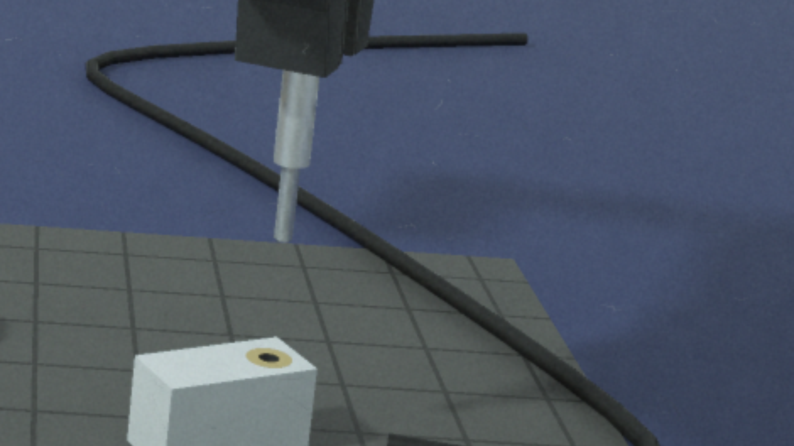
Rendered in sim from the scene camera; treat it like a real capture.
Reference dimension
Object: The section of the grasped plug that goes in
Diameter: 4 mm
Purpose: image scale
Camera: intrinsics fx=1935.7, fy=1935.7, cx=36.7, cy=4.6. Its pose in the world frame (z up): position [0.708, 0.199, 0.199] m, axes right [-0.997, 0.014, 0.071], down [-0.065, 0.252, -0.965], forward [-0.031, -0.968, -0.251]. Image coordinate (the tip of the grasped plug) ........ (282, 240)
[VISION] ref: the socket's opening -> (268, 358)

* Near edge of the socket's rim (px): (268, 362)
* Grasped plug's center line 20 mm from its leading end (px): (292, 153)
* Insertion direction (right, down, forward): [-0.07, 0.97, 0.25]
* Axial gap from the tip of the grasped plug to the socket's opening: 28 mm
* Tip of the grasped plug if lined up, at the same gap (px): (281, 240)
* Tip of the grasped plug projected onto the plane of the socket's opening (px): (269, 358)
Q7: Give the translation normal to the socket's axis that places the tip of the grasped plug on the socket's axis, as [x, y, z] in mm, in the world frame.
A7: [0.2, -0.2, 0.0]
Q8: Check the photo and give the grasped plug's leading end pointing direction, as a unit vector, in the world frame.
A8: [0.00, 0.00, -1.00]
